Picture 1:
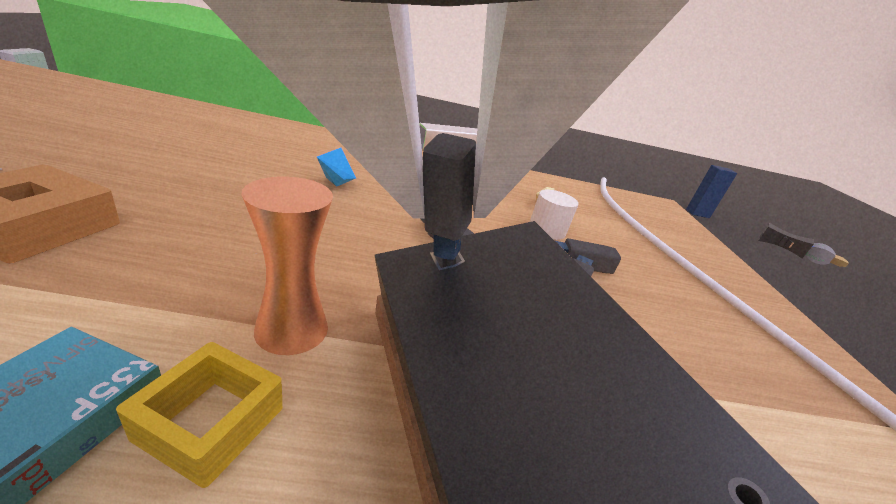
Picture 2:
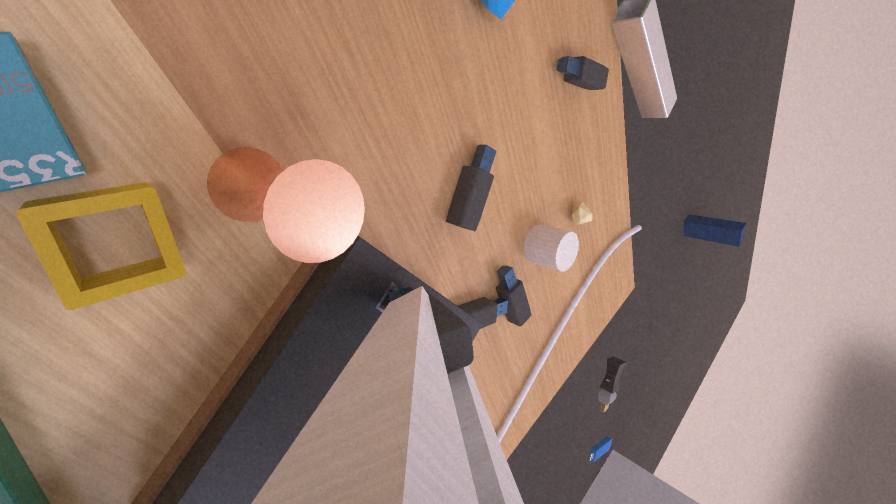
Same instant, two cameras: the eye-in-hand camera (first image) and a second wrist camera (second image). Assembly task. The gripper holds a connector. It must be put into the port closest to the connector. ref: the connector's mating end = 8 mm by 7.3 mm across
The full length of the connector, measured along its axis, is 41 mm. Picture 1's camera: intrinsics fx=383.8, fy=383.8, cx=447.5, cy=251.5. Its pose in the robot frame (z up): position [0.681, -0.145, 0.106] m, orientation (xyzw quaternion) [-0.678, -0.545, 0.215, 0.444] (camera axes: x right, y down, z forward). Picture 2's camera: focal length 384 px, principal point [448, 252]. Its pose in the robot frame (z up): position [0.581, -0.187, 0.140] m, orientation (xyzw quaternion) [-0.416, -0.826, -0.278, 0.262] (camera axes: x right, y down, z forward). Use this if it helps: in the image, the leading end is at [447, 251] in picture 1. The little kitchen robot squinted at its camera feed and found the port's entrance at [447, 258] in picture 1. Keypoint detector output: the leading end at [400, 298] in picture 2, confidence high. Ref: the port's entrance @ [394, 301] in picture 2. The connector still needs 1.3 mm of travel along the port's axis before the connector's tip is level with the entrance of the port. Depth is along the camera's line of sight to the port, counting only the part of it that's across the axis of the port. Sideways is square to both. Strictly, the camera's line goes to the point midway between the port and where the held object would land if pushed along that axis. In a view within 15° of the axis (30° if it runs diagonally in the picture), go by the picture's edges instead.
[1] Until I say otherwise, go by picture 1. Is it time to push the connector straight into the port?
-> No. Tilt the connector's rear end 2° to the left and 8° further from the camera, pivoting on its leading end. Roll it 42° anticlockwise, as seen from its rear end. Shift the connector 2 mm nearer to the camera. Then push it straight in.
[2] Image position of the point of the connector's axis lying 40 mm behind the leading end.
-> [449, 148]
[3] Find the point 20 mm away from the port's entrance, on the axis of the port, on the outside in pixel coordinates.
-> [446, 208]
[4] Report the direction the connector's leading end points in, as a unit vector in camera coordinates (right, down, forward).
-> [-0.01, 0.72, 0.69]
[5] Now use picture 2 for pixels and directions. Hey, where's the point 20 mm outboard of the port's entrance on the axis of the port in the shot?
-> [420, 316]
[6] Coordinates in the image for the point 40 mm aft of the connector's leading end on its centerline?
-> [450, 350]
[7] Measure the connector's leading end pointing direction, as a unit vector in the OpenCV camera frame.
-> [-0.44, -0.24, 0.87]
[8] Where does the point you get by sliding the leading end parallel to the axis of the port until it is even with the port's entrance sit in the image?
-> [398, 297]
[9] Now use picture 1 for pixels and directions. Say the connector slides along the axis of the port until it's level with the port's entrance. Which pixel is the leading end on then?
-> [448, 254]
